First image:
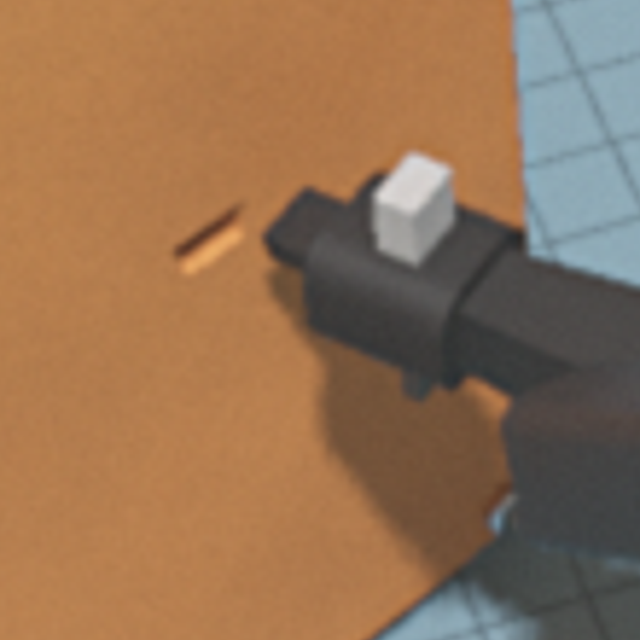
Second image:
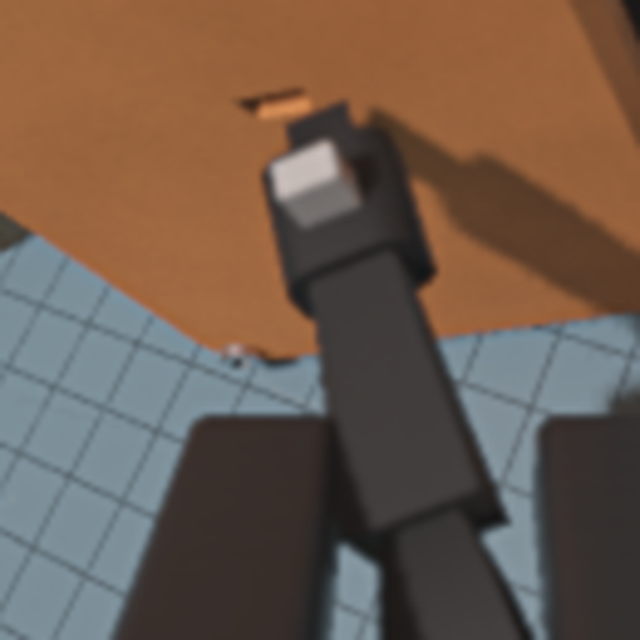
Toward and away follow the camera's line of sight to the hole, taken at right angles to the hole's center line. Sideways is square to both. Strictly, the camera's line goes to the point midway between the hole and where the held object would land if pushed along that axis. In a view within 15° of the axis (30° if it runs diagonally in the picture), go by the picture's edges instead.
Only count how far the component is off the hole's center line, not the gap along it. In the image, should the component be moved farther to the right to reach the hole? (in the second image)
No

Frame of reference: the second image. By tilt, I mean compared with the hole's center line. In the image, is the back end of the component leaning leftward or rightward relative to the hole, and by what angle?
Rightward, 14°

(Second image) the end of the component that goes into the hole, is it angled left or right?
left

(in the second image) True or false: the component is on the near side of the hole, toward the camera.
True

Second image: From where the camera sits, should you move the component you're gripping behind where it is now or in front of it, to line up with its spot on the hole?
Behind

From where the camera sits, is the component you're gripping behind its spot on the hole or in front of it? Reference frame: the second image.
In front

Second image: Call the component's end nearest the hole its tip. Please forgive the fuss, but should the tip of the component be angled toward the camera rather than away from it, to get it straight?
Yes
